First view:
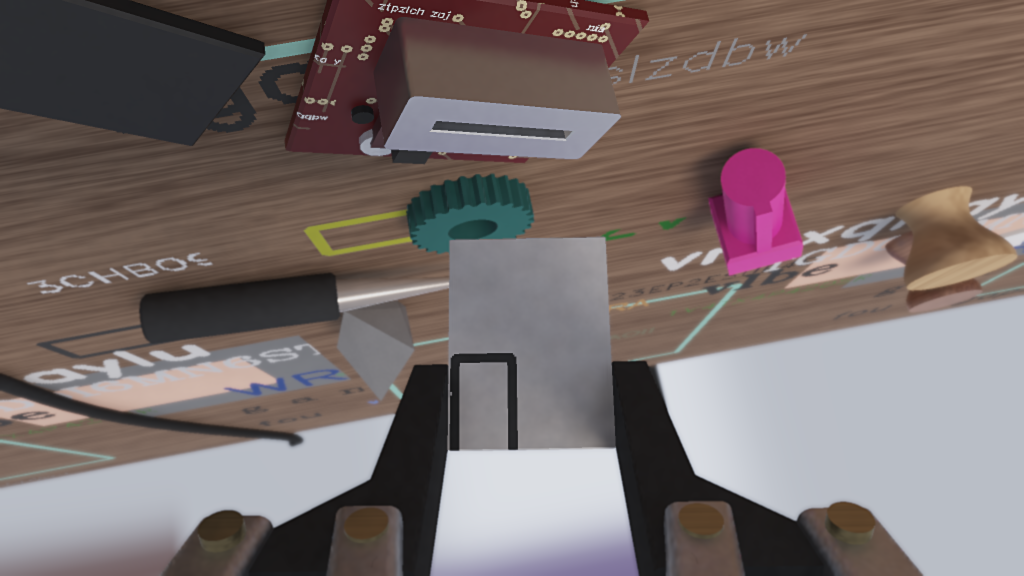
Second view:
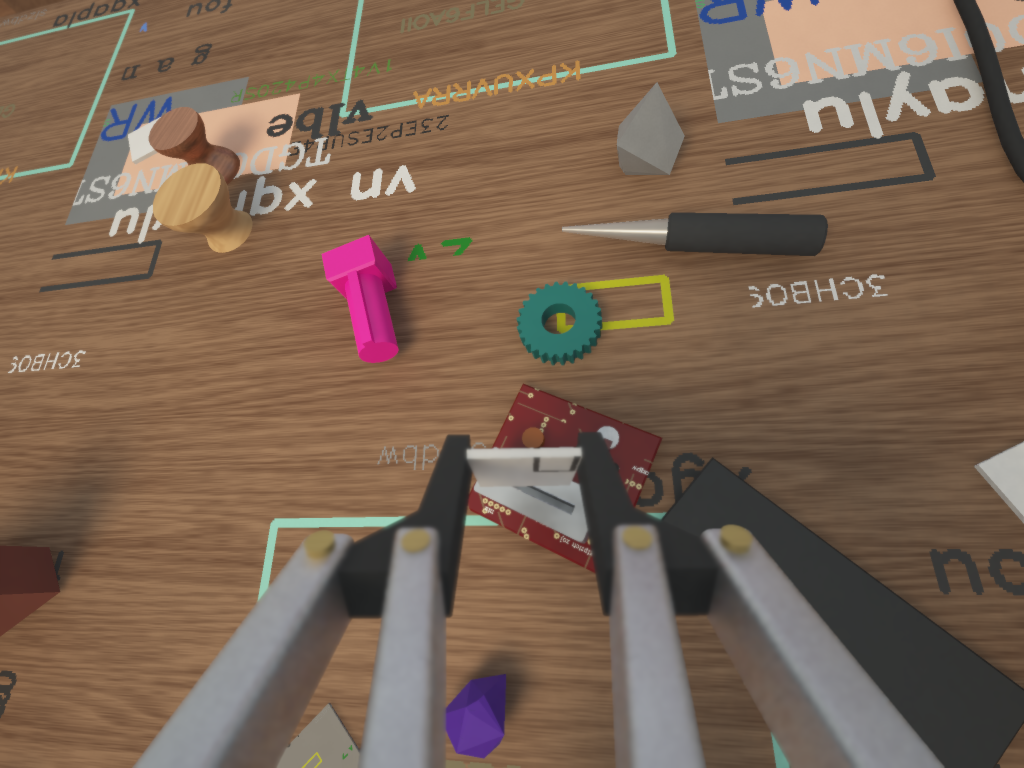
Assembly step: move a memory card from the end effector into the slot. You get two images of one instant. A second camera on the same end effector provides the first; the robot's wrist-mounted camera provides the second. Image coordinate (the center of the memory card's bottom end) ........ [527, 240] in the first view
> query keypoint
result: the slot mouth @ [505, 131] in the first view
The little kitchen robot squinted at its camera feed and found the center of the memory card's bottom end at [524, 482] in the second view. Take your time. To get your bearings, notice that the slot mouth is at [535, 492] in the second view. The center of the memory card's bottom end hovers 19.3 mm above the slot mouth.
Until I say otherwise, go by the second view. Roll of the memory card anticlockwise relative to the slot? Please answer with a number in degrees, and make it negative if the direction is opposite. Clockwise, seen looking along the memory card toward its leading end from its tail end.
26.7
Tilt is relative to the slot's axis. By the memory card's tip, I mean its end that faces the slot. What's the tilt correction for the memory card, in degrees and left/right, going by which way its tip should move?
9.9° right
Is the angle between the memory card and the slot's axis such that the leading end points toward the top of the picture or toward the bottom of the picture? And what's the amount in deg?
down, 1.9 degrees
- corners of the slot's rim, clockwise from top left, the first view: [437, 121], [573, 131], [565, 140], [431, 131]
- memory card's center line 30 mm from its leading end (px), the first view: [531, 436]
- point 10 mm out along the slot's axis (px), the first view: [516, 186]
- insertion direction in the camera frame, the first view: [-0.18, -0.94, 0.30]
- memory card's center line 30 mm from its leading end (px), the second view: [524, 455]
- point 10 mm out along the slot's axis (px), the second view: [530, 487]
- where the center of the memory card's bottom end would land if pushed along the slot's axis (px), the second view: [535, 492]
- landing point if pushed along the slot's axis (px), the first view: [504, 131]
